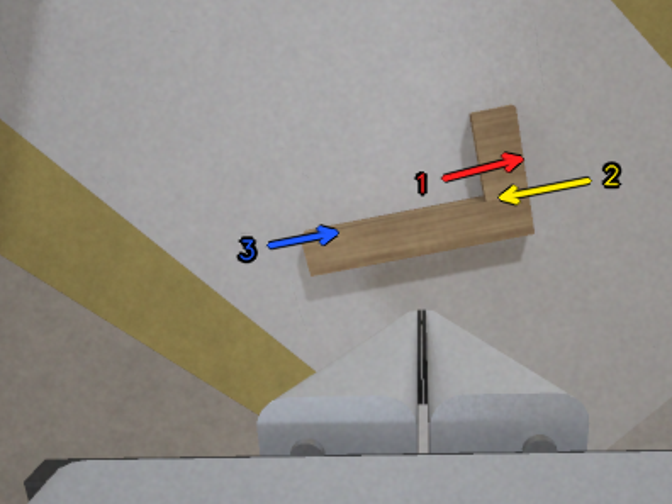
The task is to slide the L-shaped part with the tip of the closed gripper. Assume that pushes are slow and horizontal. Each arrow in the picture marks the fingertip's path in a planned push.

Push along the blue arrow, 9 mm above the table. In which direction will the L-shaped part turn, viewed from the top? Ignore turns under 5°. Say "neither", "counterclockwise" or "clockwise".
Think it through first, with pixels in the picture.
The push goes from [270, 245] to [334, 232].
In the picture, it goes mostly right.
The center of mass is at [438, 211].
The push's line passes through the center of mass.
Pushing right, through the center of mass, slides it with almost no turn.
Answer: neither
